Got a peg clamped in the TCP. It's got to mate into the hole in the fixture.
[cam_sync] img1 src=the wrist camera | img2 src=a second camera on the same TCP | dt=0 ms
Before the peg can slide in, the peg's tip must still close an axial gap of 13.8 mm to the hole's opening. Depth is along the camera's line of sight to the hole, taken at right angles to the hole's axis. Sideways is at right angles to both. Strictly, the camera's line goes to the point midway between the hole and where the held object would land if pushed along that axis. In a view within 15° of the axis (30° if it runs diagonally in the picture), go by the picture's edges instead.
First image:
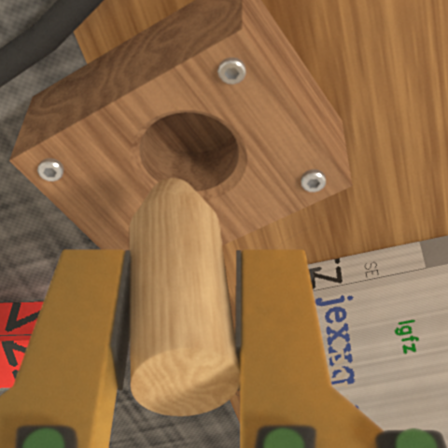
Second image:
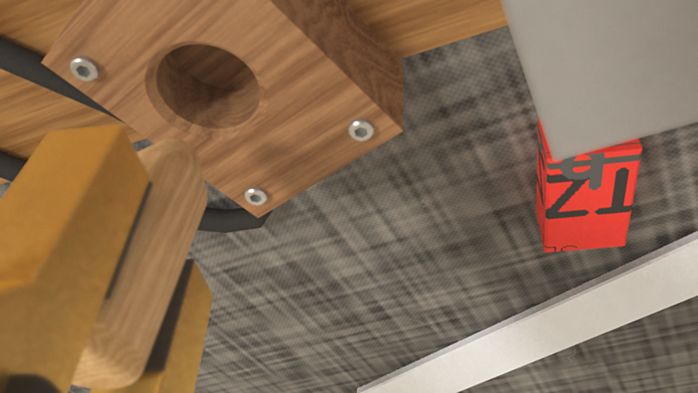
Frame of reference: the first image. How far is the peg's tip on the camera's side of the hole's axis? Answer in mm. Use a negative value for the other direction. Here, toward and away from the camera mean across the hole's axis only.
2.5
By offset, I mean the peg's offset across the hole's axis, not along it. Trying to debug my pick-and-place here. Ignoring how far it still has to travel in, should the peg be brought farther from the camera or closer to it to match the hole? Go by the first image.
Farther
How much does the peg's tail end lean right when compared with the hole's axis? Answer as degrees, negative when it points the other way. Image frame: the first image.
7
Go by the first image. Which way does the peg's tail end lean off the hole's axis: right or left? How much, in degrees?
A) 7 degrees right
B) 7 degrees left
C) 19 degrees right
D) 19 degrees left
A
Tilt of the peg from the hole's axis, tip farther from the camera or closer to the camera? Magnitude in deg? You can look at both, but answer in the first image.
1 degree farther
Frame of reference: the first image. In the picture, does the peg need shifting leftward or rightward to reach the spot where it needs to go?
It needs shifting rightward.
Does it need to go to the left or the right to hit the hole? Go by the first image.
right
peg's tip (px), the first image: (172, 195)
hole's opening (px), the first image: (188, 158)
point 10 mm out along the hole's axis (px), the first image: (185, 193)
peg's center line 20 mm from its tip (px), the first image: (178, 279)
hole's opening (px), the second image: (206, 94)
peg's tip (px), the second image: (177, 156)
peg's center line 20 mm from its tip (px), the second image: (136, 240)
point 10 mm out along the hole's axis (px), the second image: (194, 130)
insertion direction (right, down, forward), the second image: [0.05, -0.72, 0.69]
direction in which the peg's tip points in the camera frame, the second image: [0.08, -0.64, 0.76]
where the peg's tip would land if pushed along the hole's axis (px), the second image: (195, 104)
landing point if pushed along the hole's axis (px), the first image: (177, 146)
